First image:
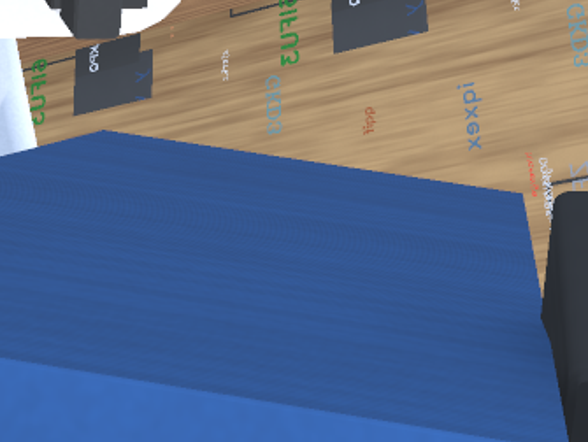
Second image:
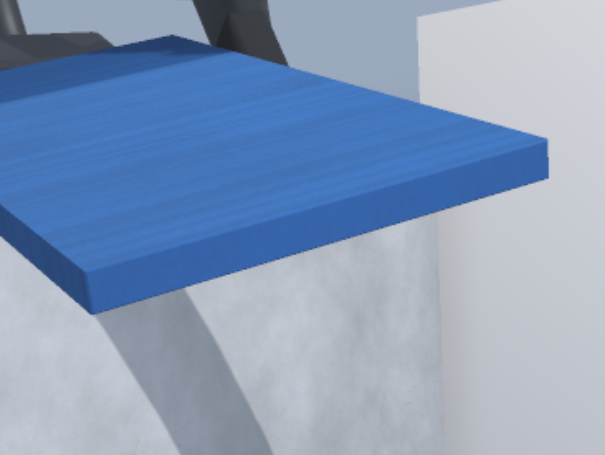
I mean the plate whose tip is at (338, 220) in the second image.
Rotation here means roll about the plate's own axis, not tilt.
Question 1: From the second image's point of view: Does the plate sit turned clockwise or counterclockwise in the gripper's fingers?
Counterclockwise
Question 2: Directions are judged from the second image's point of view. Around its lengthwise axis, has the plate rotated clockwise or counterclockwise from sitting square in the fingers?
Counterclockwise
